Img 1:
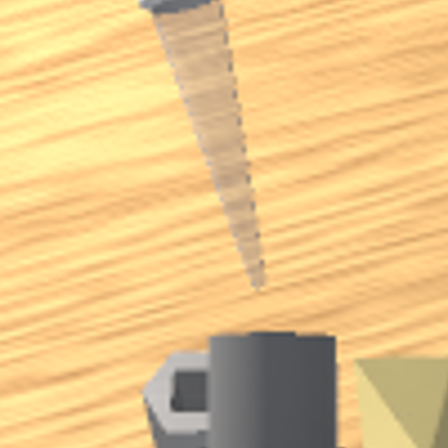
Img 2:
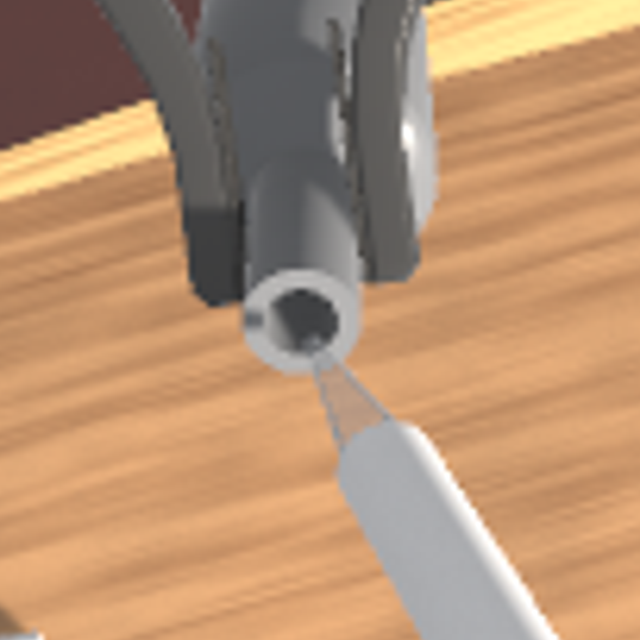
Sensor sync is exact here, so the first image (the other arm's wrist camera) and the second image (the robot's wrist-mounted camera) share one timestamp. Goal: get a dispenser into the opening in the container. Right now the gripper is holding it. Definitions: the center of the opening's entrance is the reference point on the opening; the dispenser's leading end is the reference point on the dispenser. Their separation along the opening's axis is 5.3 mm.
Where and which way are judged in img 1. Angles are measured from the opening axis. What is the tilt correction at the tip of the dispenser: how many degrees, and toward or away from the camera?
4° toward the camera
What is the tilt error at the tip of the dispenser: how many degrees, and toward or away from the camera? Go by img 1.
4° away from the camera
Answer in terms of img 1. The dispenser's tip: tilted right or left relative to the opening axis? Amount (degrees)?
right, 15°
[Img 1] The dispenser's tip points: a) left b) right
b
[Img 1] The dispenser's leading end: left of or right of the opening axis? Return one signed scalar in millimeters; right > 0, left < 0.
-1.3
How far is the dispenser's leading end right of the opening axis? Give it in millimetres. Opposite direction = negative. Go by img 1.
-1.3
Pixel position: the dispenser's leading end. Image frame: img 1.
(260, 287)
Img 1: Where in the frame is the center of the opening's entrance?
(272, 338)
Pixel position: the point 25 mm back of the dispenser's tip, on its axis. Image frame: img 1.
(200, 58)
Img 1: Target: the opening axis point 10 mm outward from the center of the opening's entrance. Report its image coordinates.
(272, 242)
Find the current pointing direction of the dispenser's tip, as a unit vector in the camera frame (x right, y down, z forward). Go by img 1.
[0.25, 0.96, -0.09]
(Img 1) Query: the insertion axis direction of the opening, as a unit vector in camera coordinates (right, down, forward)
[0.00, 0.99, -0.17]
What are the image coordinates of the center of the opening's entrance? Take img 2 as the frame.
(301, 322)
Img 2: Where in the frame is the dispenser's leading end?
(311, 341)
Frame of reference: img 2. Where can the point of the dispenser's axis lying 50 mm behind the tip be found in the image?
(435, 550)
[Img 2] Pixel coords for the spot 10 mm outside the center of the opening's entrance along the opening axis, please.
(299, 367)
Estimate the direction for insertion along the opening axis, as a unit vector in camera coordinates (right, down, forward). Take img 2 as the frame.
[-0.05, -0.51, 0.86]
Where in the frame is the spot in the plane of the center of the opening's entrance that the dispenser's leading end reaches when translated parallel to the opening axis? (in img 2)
(311, 318)
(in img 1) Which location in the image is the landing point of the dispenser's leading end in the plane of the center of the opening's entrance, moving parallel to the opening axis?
(260, 337)
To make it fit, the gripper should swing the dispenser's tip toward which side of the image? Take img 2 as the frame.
Right
